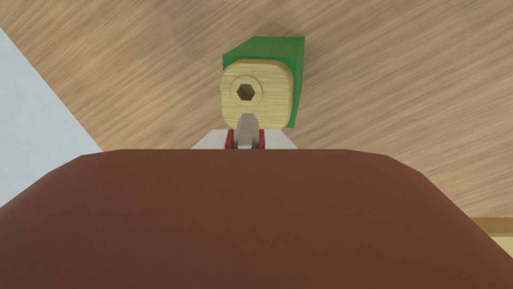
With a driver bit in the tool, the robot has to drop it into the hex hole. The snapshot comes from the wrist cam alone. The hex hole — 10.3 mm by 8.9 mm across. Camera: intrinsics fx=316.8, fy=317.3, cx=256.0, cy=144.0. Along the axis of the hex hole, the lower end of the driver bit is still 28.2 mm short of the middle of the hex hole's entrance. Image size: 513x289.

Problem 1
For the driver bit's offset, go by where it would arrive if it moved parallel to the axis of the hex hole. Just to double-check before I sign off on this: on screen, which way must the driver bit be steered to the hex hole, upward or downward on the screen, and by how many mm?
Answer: Upward, 5 mm
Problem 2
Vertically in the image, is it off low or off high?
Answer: Low
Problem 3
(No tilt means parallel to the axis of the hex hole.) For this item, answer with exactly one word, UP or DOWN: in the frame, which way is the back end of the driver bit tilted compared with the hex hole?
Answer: UP
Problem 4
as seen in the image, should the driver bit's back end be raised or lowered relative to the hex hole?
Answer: it should be lowered.
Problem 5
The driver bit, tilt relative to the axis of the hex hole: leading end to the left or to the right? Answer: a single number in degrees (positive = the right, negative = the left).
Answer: -10
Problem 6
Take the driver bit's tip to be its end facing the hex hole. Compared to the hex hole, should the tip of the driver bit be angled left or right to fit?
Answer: Right.
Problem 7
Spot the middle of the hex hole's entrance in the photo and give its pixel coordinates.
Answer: [245, 92]
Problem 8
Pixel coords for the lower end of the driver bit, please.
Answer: [248, 121]
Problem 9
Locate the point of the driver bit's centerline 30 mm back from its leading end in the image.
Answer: [246, 147]
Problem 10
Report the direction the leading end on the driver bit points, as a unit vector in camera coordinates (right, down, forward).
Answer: [0.00, -0.37, 0.93]
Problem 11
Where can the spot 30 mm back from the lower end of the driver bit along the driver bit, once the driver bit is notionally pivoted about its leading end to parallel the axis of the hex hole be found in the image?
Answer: [231, 151]
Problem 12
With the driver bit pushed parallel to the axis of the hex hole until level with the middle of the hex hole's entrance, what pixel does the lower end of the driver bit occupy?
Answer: [259, 102]
